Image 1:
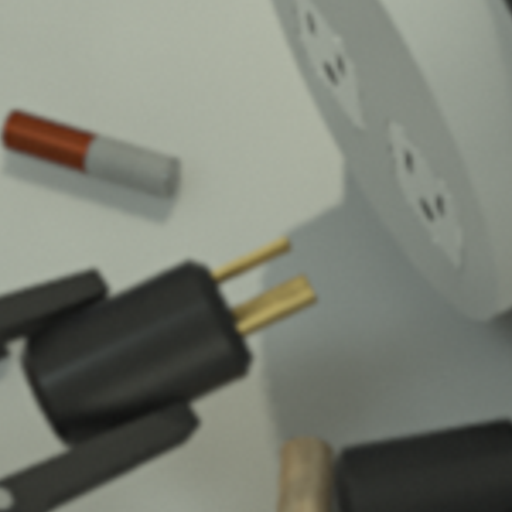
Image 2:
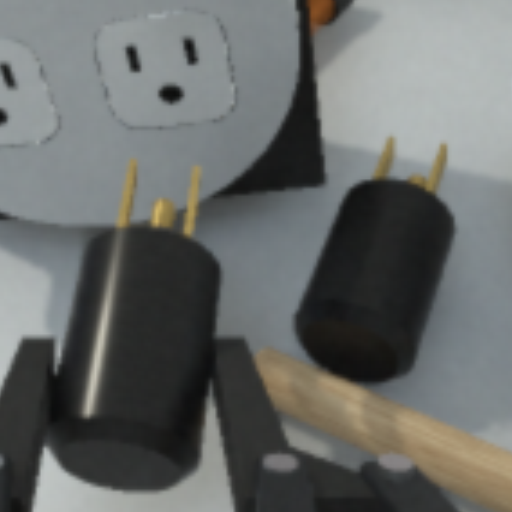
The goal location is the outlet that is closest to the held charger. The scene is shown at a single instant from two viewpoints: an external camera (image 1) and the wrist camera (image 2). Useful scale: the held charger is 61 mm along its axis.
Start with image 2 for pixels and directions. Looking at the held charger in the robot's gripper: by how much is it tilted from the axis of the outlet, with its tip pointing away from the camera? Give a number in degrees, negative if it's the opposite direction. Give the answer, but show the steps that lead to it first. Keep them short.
If it were straight, the held charger would be seen about 45° from end-on
It's seen about 53° from end-on
Its tail end leans 53 - 45 = 8° away from the camera, so its tip points towards the camera
So: -8

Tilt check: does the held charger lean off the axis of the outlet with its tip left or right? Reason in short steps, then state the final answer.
Tip at [165, 187]
50 mm back along its center line: [128, 410]
If it were straight, that would be at [152, 393]
The difference has a component of 23.9 px left
At about 5.79 px/mm, that's 23.9 / 5.79 = 4.1 mm
Its tail end leans asin(4.1 / 50) = 5° that way, so its tip points right
So: right

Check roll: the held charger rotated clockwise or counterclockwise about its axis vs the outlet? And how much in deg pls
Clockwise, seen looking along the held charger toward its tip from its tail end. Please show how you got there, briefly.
Across its tip, its midline runs from [130, 183] to [199, 190]
Matched to the outlet, that would run from [131, 187] to [199, 186]
So it's rolled about 12° clockwise
So: clockwise, 12°

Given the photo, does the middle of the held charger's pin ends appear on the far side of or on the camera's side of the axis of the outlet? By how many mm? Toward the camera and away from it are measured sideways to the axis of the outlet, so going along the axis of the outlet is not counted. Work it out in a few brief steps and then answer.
Image 2: tip at [165, 187], outlet at [166, 73]
Image 1: tip at [306, 275], outlet at [425, 195]
Let g be the gap along the axis, d the offset away from image 2's camera, and s the offset to the right in image 2
s ≈ 1.3 mm
In image 2 it looks 22.9 mm out along the axis: 0.62 g + 0.79 d = 22.9
In image 1 it looks 30.1 mm out along the axis: 0.97 g + 0.22 d - 0.06 s = 30.1
Solving: g = 29.9 mm, d = 5.6 mm
So: far side, 5.6 mm
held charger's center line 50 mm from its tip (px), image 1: [90, 379]
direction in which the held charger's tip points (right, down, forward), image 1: [0.89, -0.44, 0.07]
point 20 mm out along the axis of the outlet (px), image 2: [162, 133]
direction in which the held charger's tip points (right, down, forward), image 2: [0.15, -0.81, 0.57]
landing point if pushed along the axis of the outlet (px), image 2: [170, 94]
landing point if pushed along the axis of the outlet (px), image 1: [426, 210]

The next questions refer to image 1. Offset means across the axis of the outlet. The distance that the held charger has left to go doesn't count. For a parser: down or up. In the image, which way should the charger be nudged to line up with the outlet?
up

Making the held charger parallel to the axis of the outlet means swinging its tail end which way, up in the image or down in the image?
down

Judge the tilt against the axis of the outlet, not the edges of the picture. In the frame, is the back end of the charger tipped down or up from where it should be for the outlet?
up
